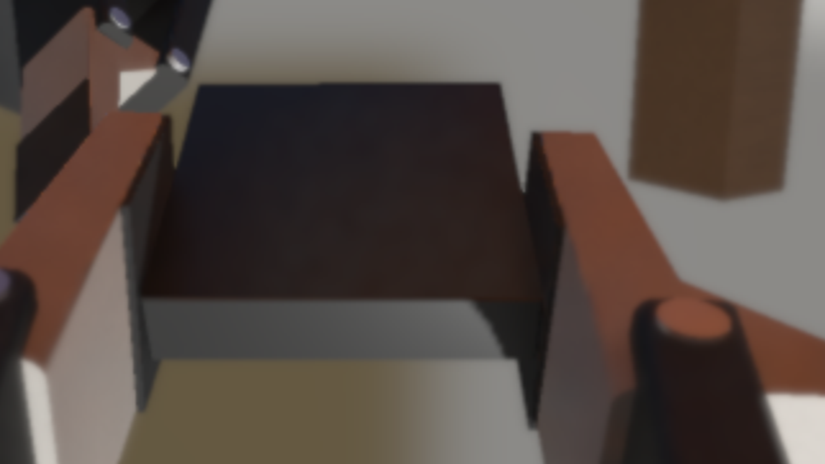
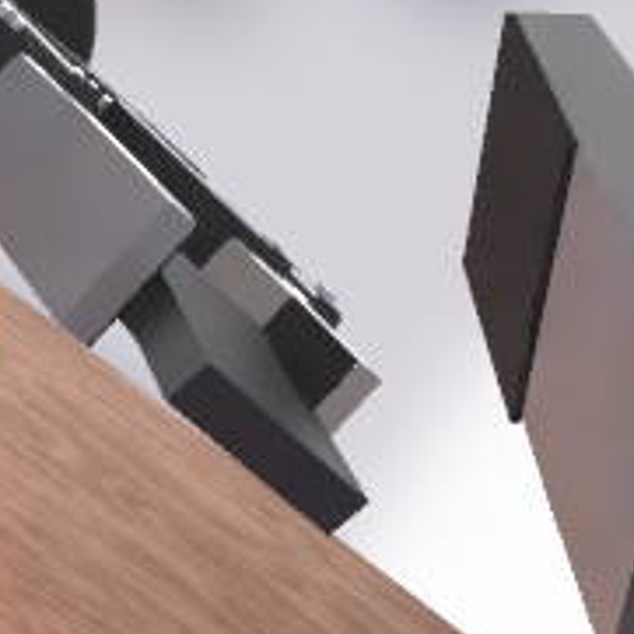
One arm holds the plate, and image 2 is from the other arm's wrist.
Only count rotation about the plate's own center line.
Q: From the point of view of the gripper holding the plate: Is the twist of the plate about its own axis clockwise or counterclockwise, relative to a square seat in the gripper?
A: counterclockwise
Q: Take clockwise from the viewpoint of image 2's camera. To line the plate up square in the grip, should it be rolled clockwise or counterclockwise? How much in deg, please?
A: counterclockwise, 2 deg
